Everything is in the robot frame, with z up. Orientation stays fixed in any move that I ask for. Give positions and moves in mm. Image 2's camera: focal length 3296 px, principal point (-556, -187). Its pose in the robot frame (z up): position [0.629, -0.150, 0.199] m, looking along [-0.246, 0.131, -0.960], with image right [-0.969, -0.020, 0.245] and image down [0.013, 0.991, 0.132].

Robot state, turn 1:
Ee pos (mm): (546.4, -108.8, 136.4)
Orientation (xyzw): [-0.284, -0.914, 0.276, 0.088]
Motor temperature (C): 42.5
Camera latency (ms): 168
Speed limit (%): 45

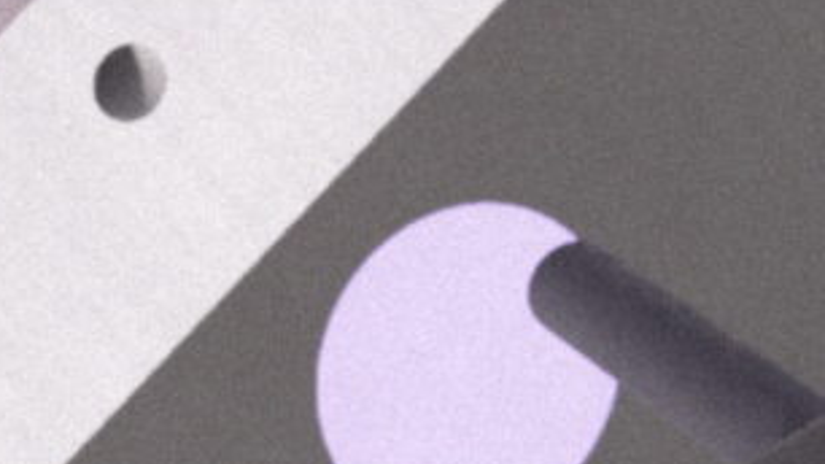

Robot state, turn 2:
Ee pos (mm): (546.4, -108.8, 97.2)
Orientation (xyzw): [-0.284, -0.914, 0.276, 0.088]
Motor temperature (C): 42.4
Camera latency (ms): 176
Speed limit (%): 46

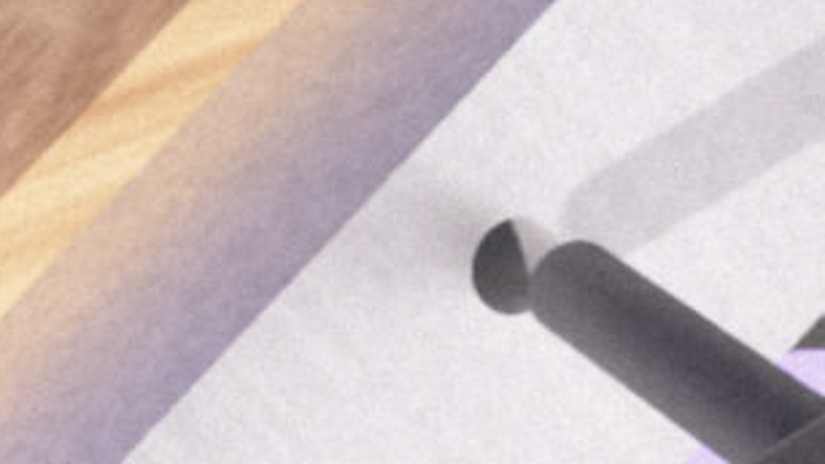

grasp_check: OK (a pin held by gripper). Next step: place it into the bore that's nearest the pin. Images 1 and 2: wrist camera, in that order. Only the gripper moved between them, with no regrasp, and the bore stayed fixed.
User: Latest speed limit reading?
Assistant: 46%
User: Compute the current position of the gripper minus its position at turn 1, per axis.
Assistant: (0.0, 0.0, -39.2)
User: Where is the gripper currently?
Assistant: (546.4, -108.8, 97.2)
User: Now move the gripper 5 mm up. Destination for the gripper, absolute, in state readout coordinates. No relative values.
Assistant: (546.4, -108.8, 102.2)
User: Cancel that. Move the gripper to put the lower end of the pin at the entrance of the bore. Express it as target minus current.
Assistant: (0.7, 0.0, -3.1)
